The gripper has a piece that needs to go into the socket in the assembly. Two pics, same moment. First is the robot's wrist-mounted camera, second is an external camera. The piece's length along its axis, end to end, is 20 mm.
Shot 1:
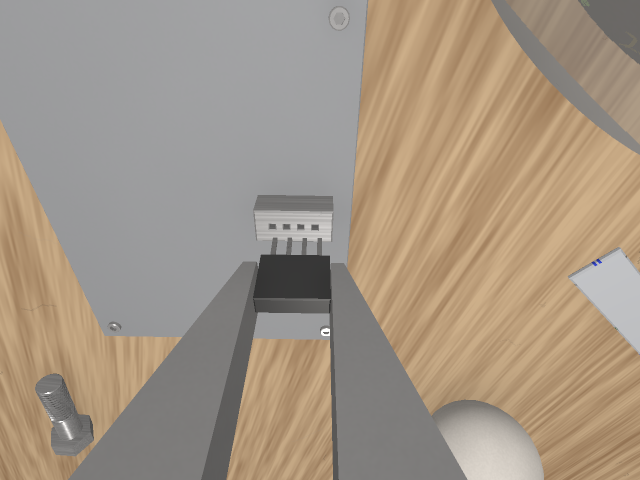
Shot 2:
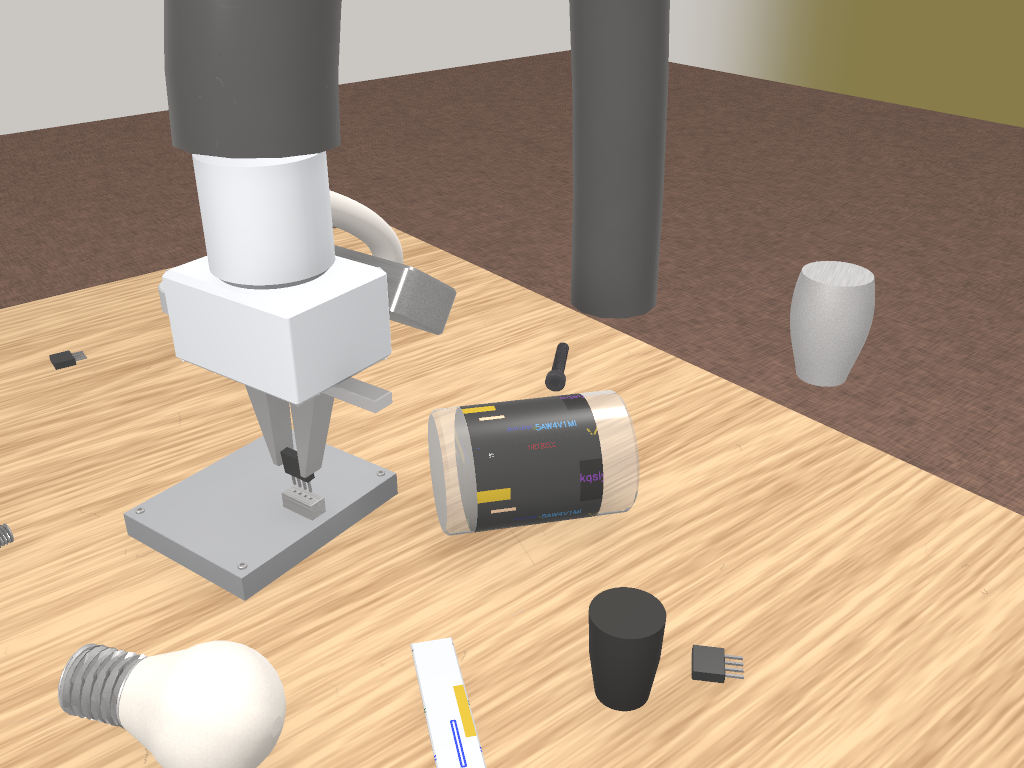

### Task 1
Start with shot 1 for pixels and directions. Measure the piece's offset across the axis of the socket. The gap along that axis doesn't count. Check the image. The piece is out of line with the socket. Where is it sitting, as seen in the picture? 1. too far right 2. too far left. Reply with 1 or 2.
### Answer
1

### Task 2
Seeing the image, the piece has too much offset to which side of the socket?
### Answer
The right

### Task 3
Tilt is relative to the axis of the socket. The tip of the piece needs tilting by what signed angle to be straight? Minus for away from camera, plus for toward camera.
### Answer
-6°

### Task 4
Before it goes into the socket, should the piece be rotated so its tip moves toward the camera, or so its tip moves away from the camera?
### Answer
It should be rotated so its tip moves away from the camera.
